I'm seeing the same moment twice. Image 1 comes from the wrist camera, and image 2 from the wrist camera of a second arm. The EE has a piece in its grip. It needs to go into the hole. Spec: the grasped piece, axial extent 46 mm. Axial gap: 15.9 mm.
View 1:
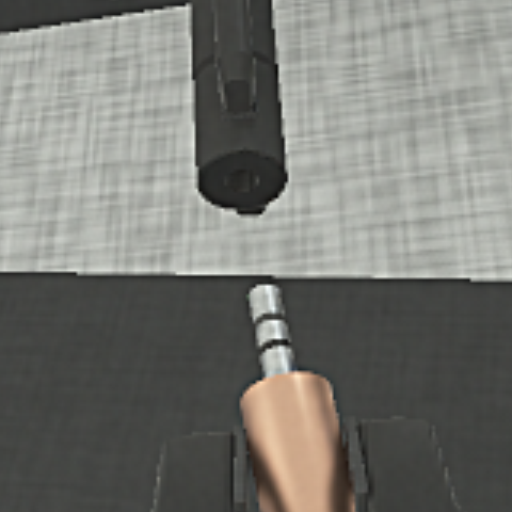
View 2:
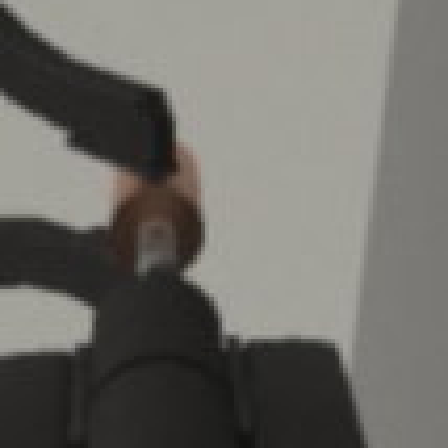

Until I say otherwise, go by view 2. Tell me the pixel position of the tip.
(157, 273)

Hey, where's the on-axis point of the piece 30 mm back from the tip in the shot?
(156, 195)

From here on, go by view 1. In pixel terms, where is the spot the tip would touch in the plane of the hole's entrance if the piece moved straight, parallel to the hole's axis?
(255, 181)

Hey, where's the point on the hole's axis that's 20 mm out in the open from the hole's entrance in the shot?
(250, 320)

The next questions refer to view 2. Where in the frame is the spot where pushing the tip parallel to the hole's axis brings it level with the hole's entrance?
(161, 349)

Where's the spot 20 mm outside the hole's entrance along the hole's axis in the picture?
(151, 241)

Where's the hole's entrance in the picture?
(156, 332)

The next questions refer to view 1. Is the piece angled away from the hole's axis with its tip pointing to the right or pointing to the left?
left

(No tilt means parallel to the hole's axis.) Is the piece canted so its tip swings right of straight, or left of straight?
Left

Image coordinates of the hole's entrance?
(242, 181)

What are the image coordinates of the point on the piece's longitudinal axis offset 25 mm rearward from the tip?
(305, 490)

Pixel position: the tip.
(263, 290)

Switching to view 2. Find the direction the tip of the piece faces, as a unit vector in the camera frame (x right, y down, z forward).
[-0.04, 0.29, -0.96]
